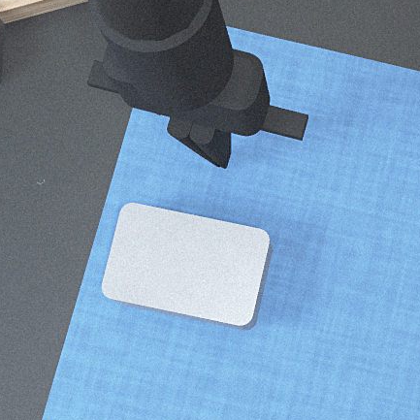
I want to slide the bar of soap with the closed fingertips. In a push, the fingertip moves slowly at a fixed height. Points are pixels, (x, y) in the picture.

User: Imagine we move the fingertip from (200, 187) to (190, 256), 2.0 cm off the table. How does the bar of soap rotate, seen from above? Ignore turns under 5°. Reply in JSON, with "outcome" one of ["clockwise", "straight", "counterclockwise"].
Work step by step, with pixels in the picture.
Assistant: In the picture, it goes mostly down.
The center of mass is at (189, 267).
The push's line passes through the center of mass.
Pushing down, through the center of mass, slides it with almost no turn.
Answer: {"outcome": "straight"}
